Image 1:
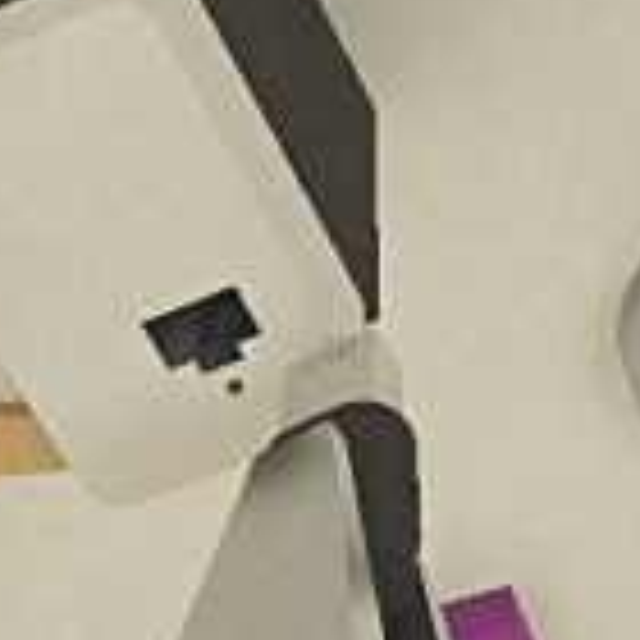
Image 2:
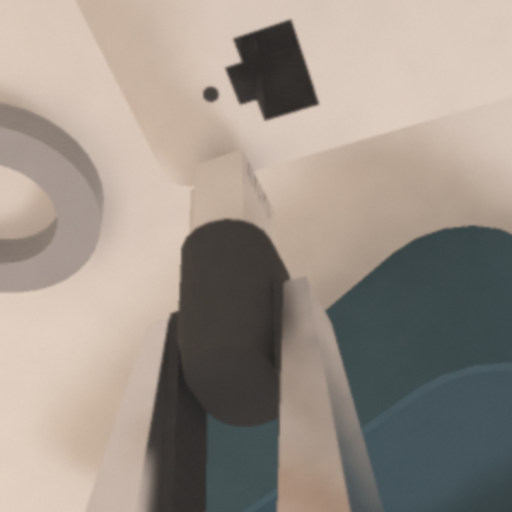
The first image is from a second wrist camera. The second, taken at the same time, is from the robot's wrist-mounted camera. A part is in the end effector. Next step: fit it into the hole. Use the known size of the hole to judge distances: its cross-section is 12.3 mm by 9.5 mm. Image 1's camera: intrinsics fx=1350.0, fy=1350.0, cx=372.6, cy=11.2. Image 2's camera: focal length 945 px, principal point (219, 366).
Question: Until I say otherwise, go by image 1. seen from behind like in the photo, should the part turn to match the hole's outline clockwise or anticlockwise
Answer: clockwise

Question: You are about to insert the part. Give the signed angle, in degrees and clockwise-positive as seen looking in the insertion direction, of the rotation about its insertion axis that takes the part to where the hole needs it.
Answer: +4°

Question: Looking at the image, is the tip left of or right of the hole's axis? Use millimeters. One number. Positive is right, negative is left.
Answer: 16.6
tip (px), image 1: (343, 366)
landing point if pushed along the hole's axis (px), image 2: (236, 177)
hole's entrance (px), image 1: (201, 328)
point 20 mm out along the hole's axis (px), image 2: (283, 175)
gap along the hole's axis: 2.3 mm
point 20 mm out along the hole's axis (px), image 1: (177, 441)
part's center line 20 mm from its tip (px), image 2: (237, 295)
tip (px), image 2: (236, 188)
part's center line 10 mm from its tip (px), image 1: (341, 421)
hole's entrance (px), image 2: (277, 72)

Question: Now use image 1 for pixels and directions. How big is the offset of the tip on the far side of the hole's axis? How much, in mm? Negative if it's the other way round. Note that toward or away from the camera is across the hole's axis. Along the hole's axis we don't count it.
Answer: 1.4
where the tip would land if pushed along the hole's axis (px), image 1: (343, 354)
